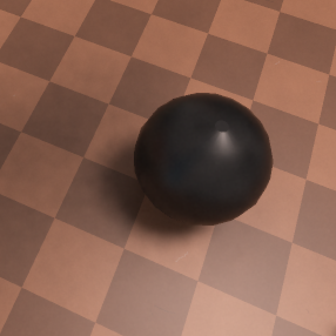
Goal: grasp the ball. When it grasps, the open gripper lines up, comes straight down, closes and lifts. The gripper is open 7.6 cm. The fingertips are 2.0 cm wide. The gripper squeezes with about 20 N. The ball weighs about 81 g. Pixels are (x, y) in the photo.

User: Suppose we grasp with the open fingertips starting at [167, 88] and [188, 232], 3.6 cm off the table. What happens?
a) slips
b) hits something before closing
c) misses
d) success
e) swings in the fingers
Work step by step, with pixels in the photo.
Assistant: Way in: clear.
The fingers overlap it by 2.7 cm from their tips.
Width at the pads: 6.1 cm
Once gripped, the pads press on it about 15° from head-on.
Weight: about 81 g
Center of mass: [200, 158], 1.2 cm horizontally from the middle of where it's gripped
The pads can hold that.
Answer: d
